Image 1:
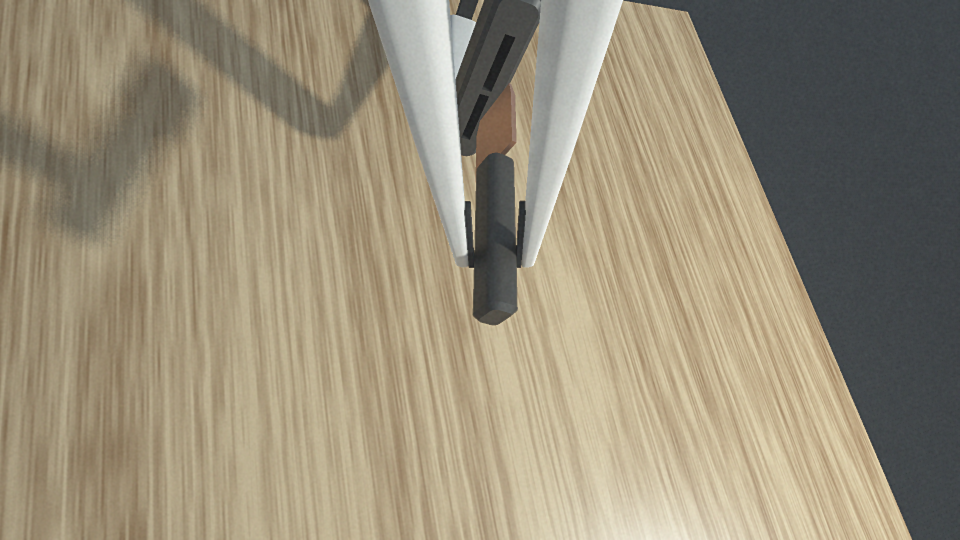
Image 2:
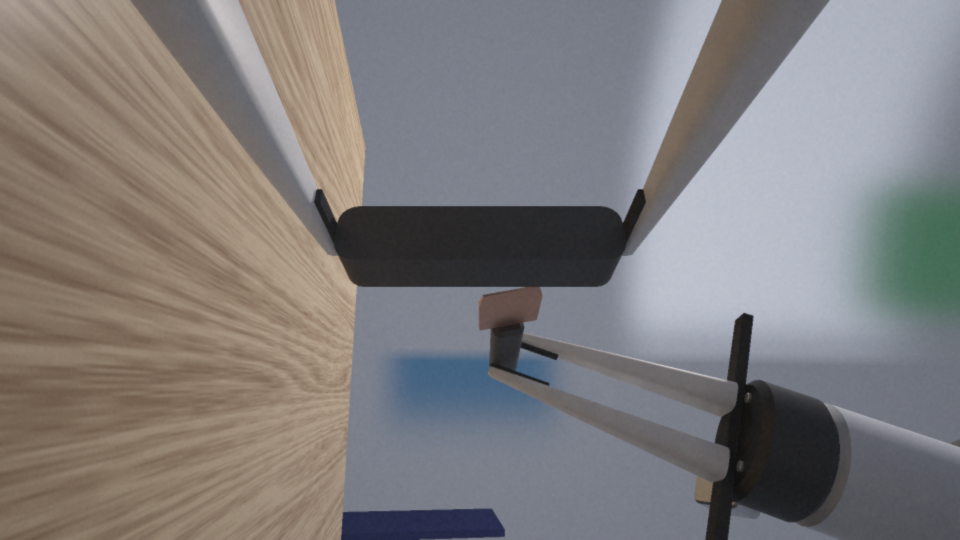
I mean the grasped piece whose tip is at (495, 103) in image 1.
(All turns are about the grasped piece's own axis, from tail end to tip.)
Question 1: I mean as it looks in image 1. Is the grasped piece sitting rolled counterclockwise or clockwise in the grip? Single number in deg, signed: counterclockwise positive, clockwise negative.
-32

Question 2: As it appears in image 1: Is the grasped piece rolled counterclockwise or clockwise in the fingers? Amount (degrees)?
Clockwise, 32°
